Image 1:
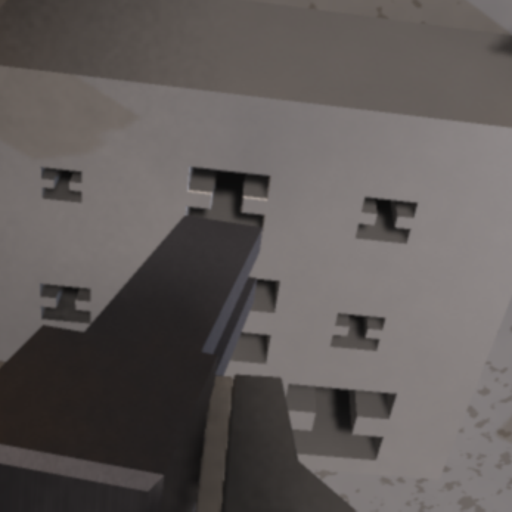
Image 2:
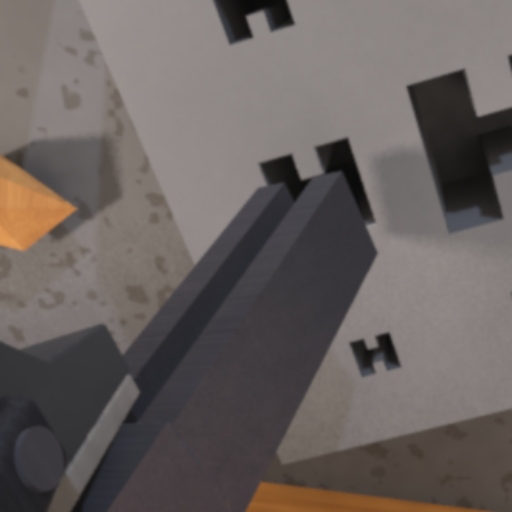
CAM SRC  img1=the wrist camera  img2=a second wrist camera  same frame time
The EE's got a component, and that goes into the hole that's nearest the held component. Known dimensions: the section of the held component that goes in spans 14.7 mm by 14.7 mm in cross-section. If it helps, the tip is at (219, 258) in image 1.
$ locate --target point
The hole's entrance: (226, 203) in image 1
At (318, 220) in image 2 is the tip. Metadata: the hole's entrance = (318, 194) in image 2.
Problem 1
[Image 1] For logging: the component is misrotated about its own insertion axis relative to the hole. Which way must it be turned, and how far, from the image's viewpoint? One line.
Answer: clockwise 2 degrees

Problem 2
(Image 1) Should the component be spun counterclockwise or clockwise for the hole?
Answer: Clockwise

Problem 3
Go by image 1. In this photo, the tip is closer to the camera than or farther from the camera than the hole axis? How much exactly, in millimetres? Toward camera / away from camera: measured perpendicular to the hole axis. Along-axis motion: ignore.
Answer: 2 mm farther

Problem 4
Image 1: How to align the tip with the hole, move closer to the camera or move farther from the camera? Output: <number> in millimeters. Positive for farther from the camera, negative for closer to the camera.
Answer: -2

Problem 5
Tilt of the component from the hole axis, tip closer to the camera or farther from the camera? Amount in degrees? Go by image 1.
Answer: 19° farther

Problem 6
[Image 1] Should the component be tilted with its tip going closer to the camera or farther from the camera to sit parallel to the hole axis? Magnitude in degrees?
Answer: 19° closer
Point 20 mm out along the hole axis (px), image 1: (217, 272)
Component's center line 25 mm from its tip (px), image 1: (183, 319)
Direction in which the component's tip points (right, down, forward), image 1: [0.11, -0.17, 0.98]
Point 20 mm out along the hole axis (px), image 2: (304, 236)
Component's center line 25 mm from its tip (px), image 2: (248, 327)
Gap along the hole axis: 15 mm
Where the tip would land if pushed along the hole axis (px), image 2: (327, 191)
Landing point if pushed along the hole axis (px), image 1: (226, 209)

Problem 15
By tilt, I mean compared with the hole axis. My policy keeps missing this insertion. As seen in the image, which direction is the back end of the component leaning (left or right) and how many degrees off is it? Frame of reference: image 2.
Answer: Left, 10 degrees

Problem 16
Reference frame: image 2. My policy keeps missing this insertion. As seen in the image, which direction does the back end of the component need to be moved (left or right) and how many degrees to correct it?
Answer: Right, 10 degrees
